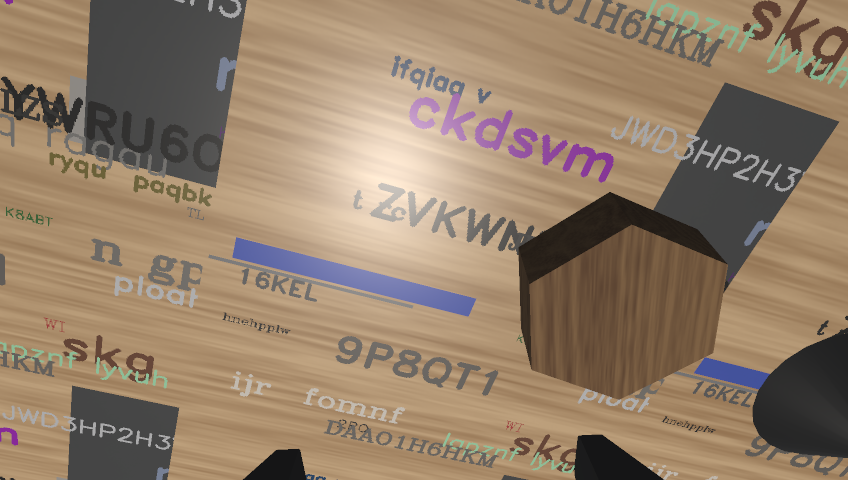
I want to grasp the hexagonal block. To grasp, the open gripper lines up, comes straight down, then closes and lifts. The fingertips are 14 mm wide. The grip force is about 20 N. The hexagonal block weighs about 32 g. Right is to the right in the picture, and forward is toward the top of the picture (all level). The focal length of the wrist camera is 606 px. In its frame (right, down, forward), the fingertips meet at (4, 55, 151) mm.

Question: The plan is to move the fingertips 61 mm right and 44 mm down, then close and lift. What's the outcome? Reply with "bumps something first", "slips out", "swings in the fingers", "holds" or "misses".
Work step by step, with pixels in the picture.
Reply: Open fingertips: (520, 350) and (737, 339)
Their height above the table: 13 mm
Way in: clear.
The fingers overlap it by 7 mm from their tips.
Width at the pads: 55 mm
Once gripped, the pads press on it head-on.
Weight: about 32 g
Center of mass: (614, 299), 16 mm horizontally from the middle of where it's gripped
The pads can hold that.
Answer: holds

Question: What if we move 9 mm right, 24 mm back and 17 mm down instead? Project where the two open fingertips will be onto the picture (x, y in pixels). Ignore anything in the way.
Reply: (351, 474) and (582, 463)

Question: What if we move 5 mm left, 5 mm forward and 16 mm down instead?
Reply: (292, 404) and (544, 392)
